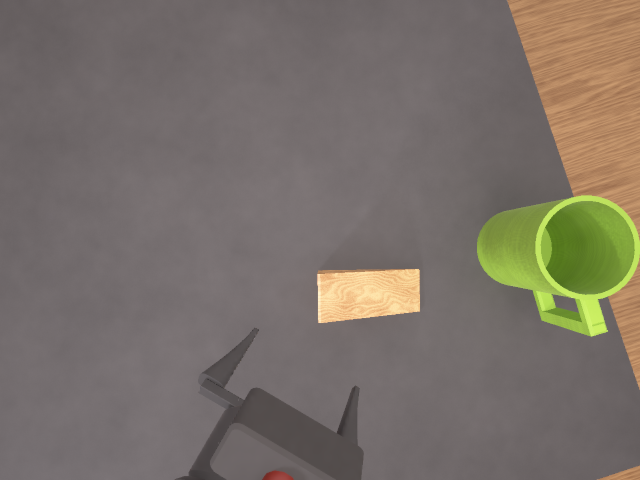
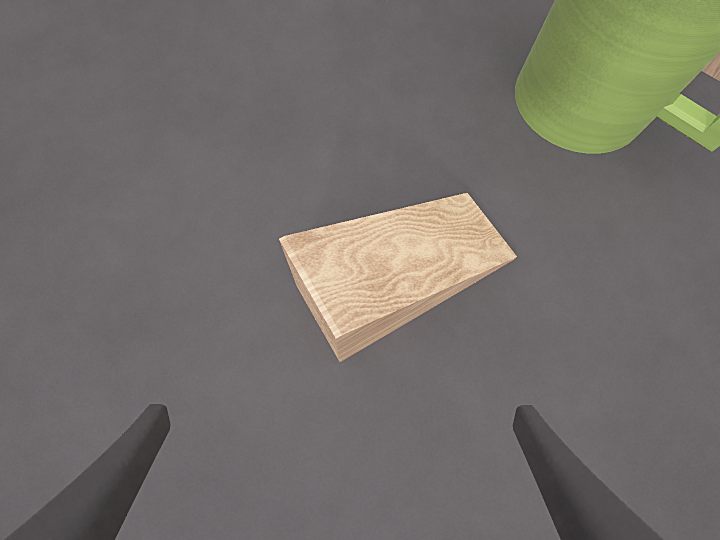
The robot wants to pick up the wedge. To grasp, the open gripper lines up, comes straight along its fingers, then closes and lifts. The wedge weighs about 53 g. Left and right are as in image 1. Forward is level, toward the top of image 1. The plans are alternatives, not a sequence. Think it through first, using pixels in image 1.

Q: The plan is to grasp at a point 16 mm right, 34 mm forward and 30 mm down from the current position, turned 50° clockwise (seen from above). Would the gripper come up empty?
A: Open fingertips: (319, 255) and (335, 352)
Their height above the table: 41 mm
Way in: clear.
The fingers overlap it by 11 mm from their tips.
Width at the pads: 37 mm
Once gripped, the pads press on it head-on.
Weight: about 53 g
Center of mass: (355, 292)
The pads can hold that.
Answer: No

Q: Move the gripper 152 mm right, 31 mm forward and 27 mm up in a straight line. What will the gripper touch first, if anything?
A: Path of the gripper's tip: (305, 359) to (546, 322)
Height above the table: 72 mm to 99 mm
Nothing is in the way.
Answer: Nothing
